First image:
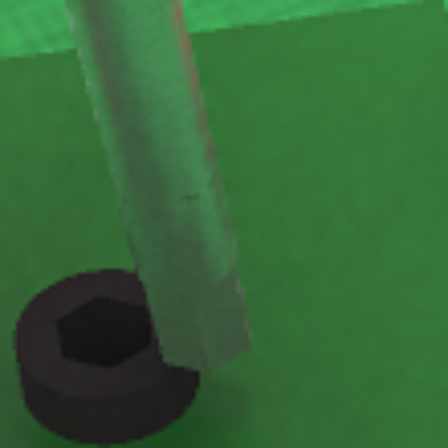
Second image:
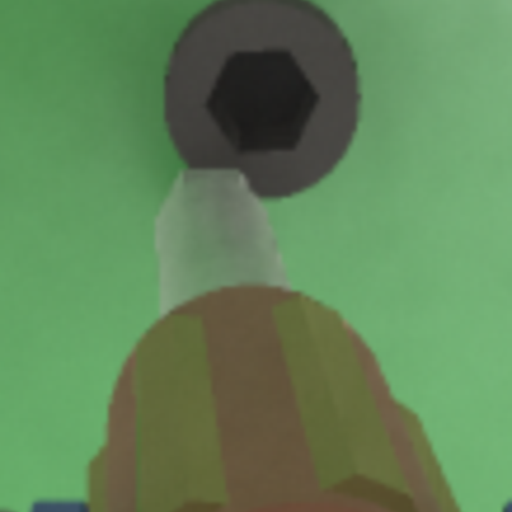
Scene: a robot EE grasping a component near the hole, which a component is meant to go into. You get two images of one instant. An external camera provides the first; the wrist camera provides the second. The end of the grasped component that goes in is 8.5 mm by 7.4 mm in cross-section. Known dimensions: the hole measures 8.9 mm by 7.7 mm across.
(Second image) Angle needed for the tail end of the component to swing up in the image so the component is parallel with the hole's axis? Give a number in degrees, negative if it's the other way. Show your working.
Tip at [209, 217]
50 mm back along its center line: [231, 332]
If it were straight, that would be at [197, 413]
The difference has a component of 79.3 px up in the image
At about 16.58 px/mm, that's 79.3 / 16.58 = 4.8 mm
Its tail end leans asin(4.8 / 50) = 6° that way, so its tip points down in the image
So: -6

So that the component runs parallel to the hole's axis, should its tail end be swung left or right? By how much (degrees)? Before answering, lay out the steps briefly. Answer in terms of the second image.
Tip at [209, 217]
50 mm back along its center line: [231, 332]
If it were straight, that would be at [197, 413]
The difference has a component of 34.1 px right
At about 16.45 px/mm, that's 34.1 / 16.45 = 2.1 mm
Its tail end leans asin(2.1 / 50) = 2° that way, so its tip points left
So: Left, 2°

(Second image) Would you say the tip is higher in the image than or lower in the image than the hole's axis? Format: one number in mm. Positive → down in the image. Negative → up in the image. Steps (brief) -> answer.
Tip at [209, 217], hole at [262, 101]
Gap along the axis ≈ 1.6 mm
Pushed straight in, it lands at [210, 212]
Its miss has a component of 110.9 px down in the image
Scale that way ≈ 13.13 px/mm
Offset = 110.9 / 13.13 = 8.4 mm
So: 8.4

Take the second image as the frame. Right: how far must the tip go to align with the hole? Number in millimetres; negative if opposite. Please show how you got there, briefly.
Tip at [209, 217], hole at [262, 101]
Gap along the axis ≈ 1.6 mm
Pushed straight in, it lands at [210, 212]
Its miss has a component of 51.8 px left
Scale that way ≈ 13.05 px/mm
Offset = 51.8 / 13.05 = 4.0 mm
So: 4.0
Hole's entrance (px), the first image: [104, 332]
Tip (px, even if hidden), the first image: [207, 342]
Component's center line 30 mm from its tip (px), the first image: [140, 73]
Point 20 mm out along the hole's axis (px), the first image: [80, 162]
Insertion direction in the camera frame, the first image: [-0.07, 0.68, 0.73]
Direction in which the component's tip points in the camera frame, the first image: [0.03, 0.69, 0.72]
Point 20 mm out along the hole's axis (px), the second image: [262, 158]
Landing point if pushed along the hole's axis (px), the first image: [208, 354]
